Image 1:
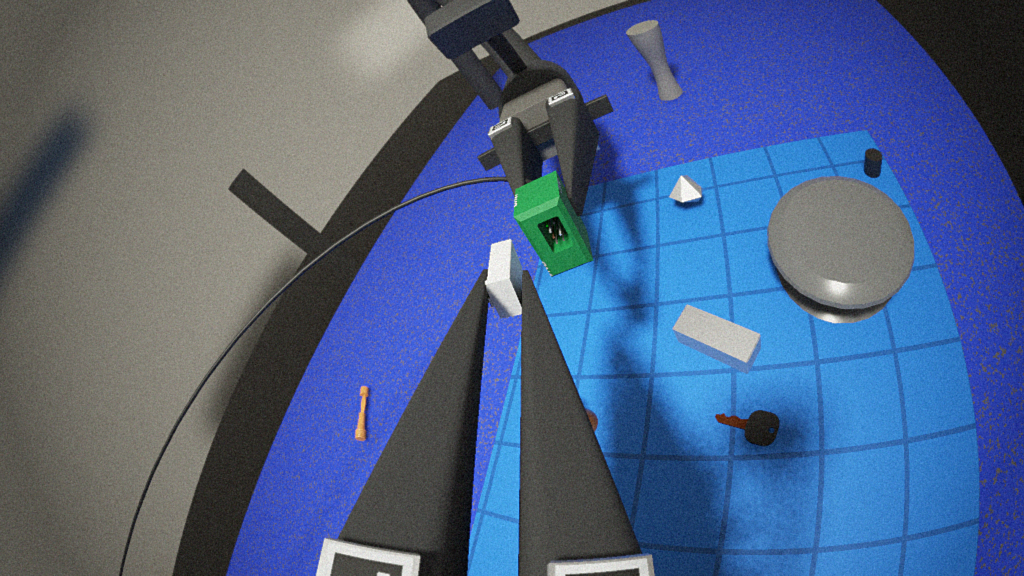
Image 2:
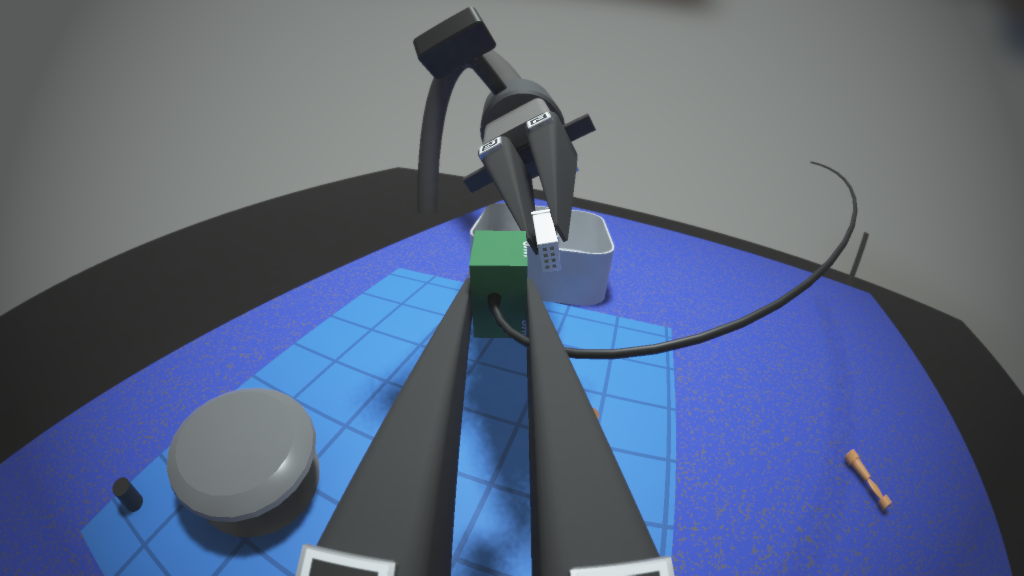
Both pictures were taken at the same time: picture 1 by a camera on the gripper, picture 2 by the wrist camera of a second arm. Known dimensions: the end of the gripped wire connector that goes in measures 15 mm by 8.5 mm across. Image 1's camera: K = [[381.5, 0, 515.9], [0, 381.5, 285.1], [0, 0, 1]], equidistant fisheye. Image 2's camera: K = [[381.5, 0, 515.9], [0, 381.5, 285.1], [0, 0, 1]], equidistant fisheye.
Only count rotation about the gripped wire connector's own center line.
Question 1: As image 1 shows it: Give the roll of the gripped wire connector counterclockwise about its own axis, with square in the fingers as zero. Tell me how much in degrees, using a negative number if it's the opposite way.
19.1

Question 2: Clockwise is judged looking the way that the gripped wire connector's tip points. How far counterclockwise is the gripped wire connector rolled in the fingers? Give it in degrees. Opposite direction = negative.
19.1

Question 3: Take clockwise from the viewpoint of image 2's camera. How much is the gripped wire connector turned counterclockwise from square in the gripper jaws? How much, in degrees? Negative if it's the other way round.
-19.1
